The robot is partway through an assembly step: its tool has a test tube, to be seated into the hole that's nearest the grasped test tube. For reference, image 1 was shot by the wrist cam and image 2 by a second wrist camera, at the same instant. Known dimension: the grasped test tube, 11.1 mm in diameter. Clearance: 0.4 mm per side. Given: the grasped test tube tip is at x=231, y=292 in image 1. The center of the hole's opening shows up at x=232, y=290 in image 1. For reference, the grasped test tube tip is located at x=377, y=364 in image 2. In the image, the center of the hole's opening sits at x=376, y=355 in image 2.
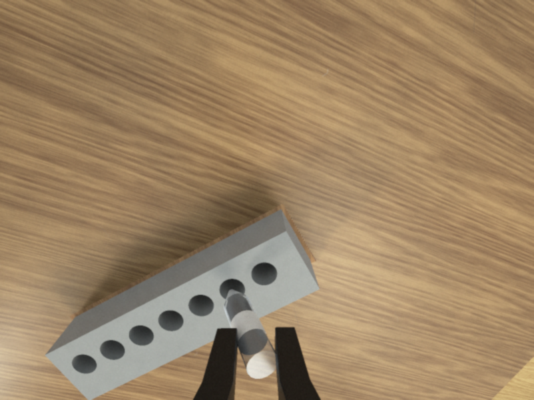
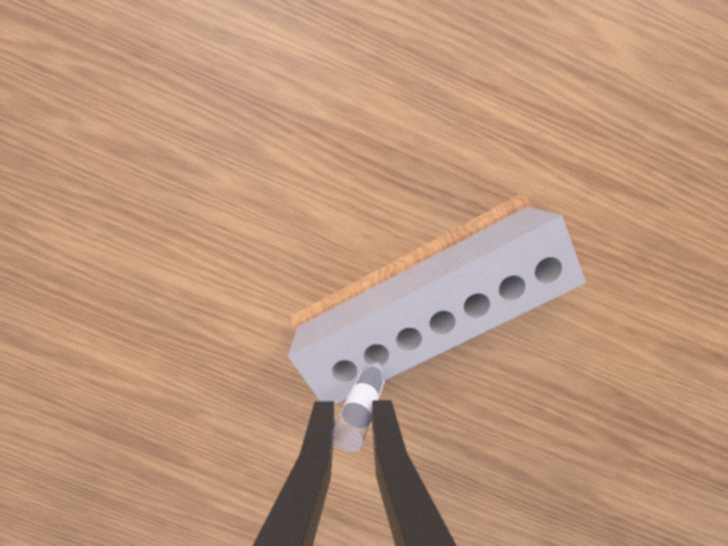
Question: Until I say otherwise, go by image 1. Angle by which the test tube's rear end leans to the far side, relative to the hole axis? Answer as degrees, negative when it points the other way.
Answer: -2
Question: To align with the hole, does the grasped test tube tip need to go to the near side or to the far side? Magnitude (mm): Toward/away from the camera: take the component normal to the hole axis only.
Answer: Far side, 2 mm
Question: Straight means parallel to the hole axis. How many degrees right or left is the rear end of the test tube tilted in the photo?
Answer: 17° right.
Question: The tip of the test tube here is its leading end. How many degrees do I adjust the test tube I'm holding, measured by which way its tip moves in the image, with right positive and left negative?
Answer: 17°
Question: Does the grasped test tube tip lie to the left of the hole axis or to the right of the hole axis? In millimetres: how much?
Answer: 0 mm
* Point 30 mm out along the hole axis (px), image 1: x=227, y=334
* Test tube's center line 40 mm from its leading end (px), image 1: x=258, y=355
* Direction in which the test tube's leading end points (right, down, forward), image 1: [-0.33, -0.29, 0.90]
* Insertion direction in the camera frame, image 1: [-0.03, -0.31, 0.95]
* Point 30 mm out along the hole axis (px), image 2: x=382, y=398
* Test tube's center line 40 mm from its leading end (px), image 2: x=350, y=428
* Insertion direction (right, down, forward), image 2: [-0.03, -0.31, 0.95]
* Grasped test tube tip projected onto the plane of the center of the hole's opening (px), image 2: x=376, y=358
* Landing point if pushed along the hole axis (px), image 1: x=232, y=286
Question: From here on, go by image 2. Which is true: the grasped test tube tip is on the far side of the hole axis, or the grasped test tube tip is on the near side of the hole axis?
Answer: Far side
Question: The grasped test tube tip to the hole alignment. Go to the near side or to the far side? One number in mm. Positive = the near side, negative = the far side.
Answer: 2
